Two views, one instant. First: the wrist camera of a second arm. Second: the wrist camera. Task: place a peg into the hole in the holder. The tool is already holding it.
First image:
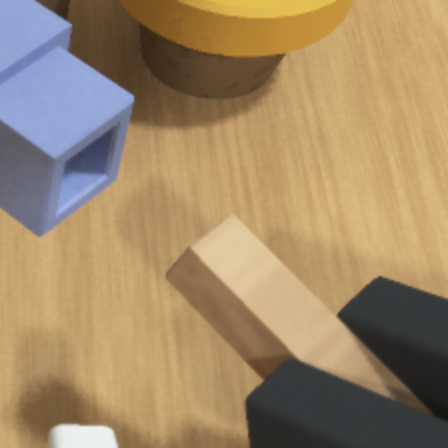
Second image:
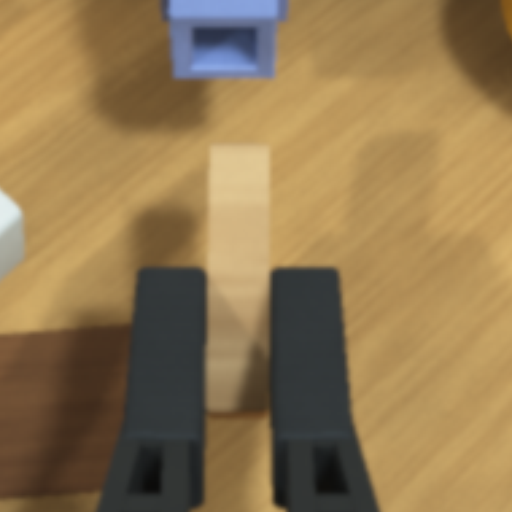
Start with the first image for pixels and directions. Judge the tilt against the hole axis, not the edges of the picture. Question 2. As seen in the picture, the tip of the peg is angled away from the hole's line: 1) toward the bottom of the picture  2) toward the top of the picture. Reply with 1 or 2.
2
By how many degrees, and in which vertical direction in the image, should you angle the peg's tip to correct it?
10° down
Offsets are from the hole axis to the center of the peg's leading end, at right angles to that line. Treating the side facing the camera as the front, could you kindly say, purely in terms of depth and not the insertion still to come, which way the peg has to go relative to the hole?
Toward the front
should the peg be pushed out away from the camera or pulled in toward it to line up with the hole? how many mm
pulled in toward the camera, 3.0 mm
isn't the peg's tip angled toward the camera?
yes
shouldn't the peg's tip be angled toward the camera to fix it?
no
